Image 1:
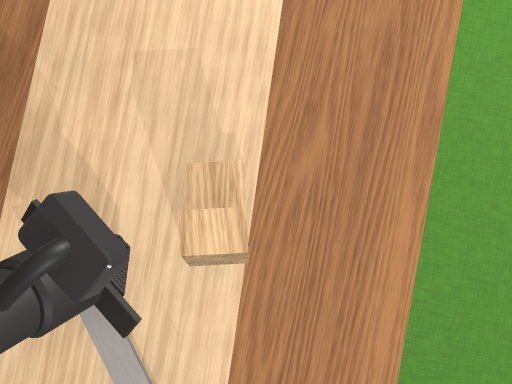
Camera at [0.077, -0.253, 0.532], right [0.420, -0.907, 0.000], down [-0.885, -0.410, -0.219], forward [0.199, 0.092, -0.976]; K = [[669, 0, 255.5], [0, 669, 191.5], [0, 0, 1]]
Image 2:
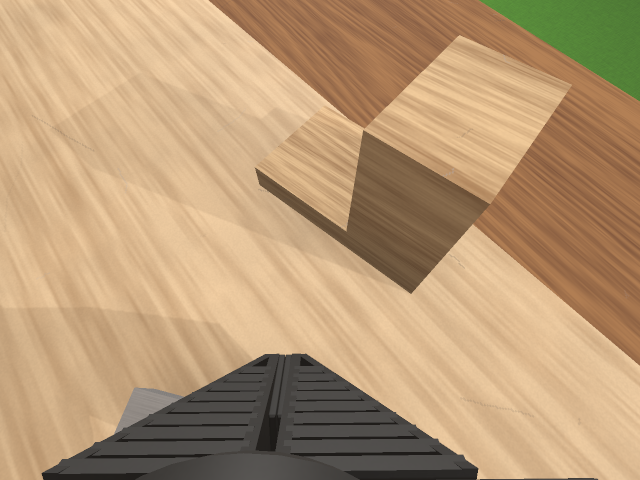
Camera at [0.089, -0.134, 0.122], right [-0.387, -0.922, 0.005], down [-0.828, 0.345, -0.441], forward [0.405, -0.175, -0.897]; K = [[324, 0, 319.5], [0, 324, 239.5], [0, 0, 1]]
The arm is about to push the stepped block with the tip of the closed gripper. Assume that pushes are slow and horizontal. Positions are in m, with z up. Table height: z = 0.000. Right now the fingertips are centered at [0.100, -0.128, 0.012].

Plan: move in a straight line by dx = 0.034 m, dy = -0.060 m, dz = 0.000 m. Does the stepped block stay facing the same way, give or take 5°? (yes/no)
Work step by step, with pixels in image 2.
The push goes from [286, 369] to [402, 219].
In image 2, it goes mostly up.
The center of mass is at [404, 180]. Projected to the push's height, it's at [396, 201].
The push's line passes right of the center of mass.
Pushing up, right of the center of mass, turns it counterclockwise.
Answer: no
